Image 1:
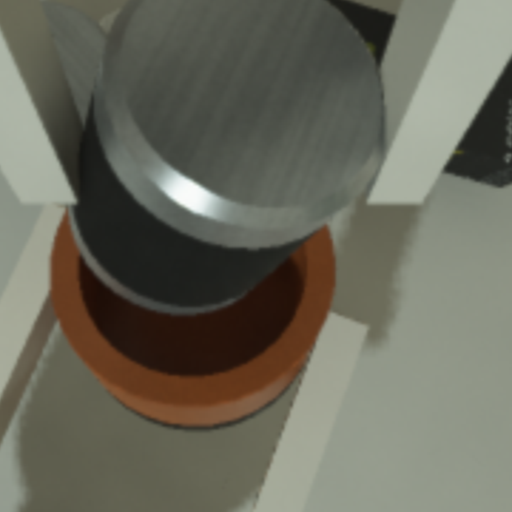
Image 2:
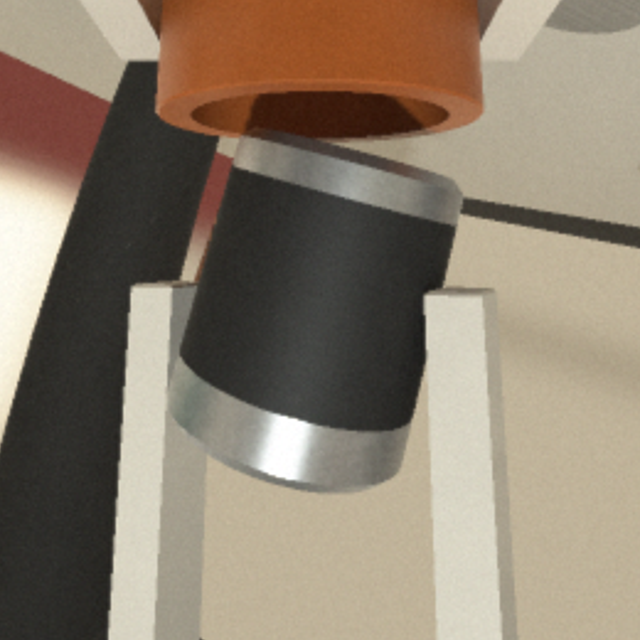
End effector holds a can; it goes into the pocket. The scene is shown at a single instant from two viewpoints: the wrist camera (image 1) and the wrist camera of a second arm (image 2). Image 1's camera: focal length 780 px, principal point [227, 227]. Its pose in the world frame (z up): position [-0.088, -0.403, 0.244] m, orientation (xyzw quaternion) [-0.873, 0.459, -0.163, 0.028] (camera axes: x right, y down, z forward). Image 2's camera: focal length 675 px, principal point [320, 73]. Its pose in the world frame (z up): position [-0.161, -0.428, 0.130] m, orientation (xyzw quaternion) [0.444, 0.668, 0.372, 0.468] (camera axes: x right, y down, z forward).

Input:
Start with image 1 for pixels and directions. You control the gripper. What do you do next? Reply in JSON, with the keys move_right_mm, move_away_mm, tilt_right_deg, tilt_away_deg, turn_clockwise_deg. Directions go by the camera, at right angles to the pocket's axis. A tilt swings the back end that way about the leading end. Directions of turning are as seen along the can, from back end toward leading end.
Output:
{"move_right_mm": 1.8, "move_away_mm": -8.4, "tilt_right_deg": -16, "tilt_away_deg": 3, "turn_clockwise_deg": 0}
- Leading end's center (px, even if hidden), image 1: [176, 211]
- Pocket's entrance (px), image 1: [192, 262]
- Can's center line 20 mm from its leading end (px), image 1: [203, 166]
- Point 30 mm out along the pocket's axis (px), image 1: [185, 198]
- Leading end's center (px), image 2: [353, 154]
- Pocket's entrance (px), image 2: [319, 119]
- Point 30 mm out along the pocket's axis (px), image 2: [319, 309]
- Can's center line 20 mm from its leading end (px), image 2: [323, 269]
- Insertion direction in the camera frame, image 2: [0.00, -0.97, 0.25]
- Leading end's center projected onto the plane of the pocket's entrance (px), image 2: [353, 125]
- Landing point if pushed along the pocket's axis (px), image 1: [177, 221]
